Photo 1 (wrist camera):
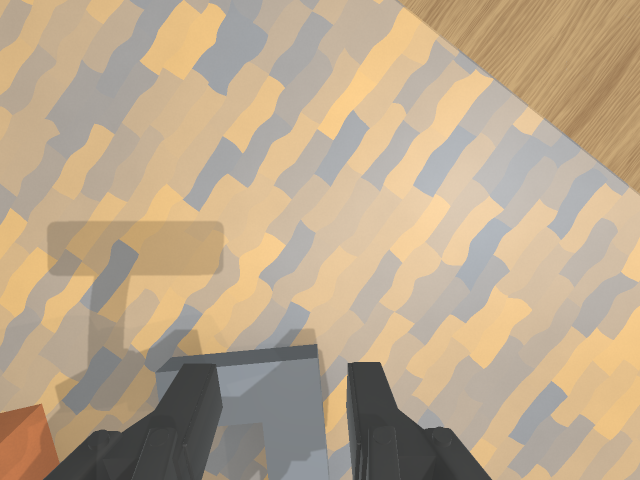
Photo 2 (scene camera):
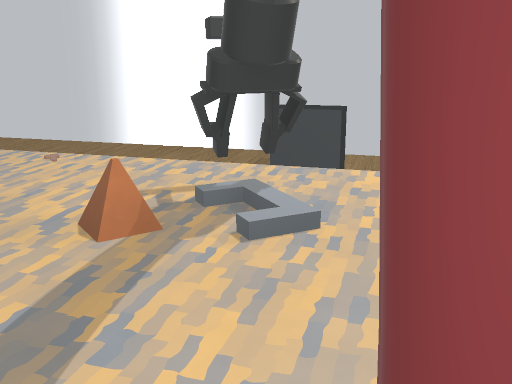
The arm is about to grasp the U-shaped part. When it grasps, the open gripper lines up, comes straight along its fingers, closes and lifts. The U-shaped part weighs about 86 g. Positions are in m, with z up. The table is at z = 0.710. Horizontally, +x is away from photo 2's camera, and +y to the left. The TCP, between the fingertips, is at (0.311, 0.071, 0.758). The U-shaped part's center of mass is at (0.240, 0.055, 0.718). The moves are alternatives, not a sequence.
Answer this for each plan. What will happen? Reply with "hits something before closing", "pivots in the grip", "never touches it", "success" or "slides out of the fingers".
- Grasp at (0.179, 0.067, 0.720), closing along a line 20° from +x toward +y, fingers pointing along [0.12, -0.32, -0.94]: success
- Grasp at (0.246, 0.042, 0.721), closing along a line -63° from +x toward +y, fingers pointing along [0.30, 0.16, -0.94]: success
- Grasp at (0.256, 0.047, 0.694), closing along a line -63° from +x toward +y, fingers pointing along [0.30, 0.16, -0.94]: hits something before closing
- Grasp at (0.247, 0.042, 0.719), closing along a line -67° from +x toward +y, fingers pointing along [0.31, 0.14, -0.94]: success
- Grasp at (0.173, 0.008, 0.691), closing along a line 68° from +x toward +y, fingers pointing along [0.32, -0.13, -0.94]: hits something before closing
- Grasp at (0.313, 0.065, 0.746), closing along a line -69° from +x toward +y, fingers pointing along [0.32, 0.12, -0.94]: never touches it
